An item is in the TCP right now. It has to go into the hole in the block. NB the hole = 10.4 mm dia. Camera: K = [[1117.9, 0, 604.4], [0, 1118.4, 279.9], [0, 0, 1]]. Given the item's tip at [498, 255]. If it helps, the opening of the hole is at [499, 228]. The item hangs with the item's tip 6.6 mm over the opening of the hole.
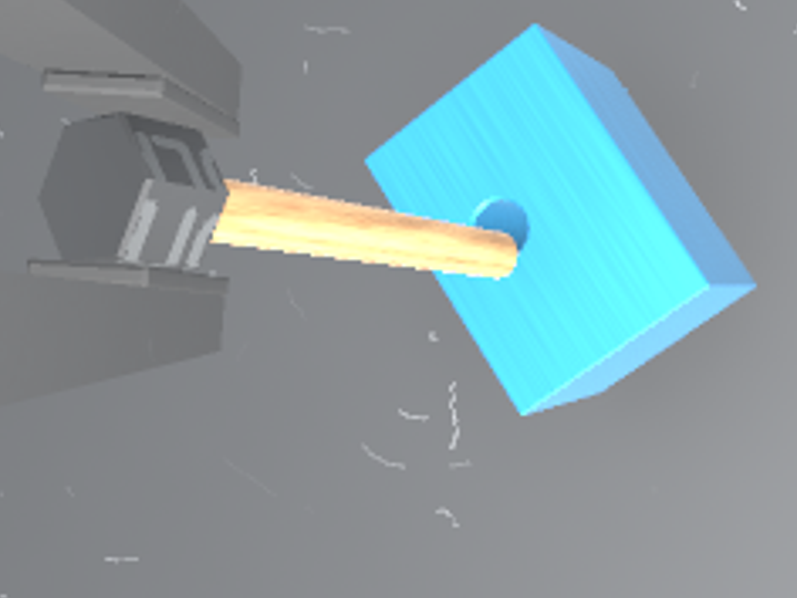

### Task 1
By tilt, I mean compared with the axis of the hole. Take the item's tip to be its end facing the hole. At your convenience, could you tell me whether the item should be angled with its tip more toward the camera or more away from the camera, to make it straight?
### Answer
Away
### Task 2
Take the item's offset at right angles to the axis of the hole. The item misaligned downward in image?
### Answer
Yes
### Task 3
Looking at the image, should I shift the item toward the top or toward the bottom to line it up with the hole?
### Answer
Shift it toward the top of the image.
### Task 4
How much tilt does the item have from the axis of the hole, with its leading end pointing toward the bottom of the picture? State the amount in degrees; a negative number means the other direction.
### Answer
+3
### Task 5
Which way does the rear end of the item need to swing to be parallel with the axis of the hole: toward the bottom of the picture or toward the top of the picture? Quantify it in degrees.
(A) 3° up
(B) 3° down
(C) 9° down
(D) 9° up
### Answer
B
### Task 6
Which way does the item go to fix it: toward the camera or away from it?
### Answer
Away from the camera, 3 mm.
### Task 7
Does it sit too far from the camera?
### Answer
No.
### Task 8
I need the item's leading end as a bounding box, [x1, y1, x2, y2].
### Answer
[479, 232, 517, 277]
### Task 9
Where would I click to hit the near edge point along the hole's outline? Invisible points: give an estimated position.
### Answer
[526, 231]
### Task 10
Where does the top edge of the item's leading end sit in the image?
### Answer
[500, 232]
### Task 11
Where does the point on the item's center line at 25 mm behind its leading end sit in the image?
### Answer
[407, 240]
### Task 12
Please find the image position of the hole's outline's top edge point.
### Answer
[501, 199]
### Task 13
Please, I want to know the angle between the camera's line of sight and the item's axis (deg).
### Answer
34
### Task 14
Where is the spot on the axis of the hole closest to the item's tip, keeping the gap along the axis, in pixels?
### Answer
[484, 226]
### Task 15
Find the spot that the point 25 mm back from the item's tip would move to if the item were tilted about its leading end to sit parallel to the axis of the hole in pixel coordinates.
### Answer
[433, 250]
